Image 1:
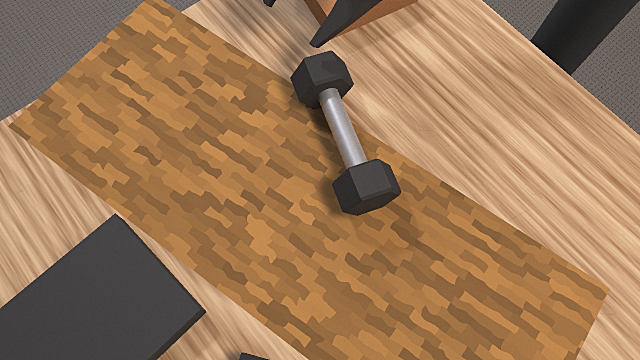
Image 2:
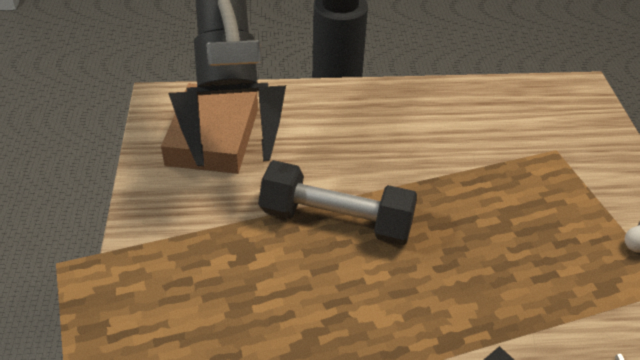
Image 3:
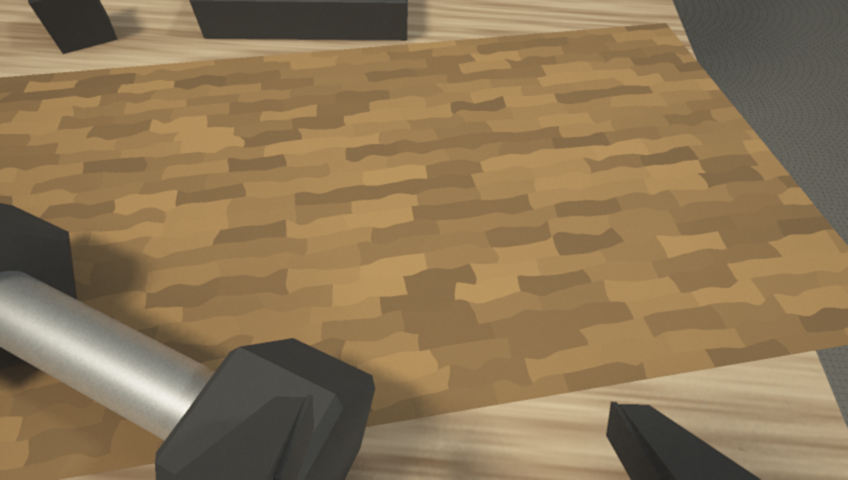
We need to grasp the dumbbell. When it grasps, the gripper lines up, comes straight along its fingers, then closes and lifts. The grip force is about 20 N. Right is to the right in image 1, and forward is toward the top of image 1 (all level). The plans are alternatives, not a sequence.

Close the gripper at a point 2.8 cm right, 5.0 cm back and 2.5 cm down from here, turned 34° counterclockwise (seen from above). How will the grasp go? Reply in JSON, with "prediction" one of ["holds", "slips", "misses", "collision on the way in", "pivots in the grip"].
{"prediction": "slips"}

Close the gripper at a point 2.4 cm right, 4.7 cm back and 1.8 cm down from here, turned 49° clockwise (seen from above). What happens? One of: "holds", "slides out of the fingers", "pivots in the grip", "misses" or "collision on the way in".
slides out of the fingers

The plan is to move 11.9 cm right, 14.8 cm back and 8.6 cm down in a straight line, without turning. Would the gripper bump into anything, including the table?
Yes

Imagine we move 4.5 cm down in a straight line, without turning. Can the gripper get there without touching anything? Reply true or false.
false
